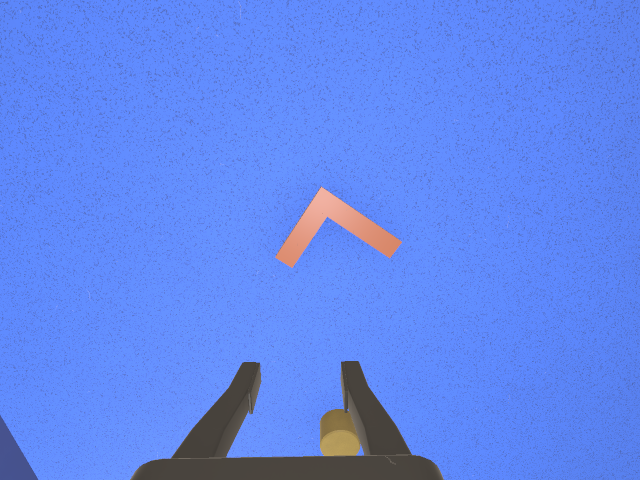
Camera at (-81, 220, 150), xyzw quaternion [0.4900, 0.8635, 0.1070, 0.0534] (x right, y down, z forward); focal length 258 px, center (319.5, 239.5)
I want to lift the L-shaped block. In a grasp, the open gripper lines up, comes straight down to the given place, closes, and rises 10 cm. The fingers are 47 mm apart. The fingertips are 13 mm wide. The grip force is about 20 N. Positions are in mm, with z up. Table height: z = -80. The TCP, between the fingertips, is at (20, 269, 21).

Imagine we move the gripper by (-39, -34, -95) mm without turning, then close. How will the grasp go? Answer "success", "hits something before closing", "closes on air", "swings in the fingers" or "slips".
success

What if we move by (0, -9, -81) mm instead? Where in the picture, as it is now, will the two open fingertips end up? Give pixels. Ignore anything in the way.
(270, 300) and (323, 299)

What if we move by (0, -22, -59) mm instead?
(252, 305) and (310, 305)

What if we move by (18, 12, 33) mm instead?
(251, 460) and (348, 458)

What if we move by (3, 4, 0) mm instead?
(264, 378) and (343, 377)
